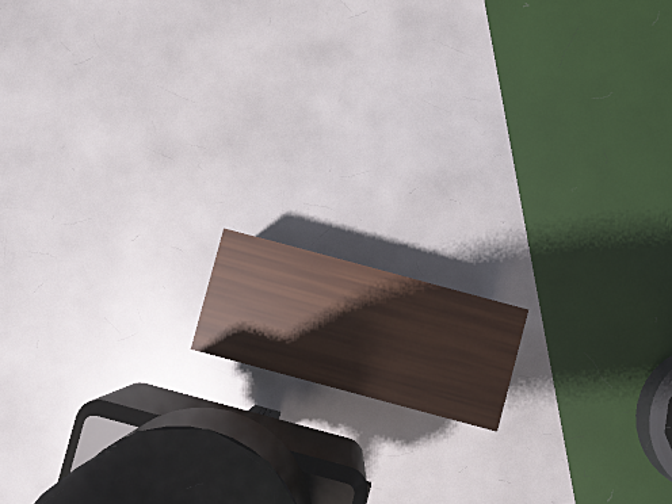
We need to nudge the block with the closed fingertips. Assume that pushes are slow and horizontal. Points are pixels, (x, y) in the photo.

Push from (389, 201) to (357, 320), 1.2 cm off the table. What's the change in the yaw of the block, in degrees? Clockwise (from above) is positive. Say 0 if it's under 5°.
0
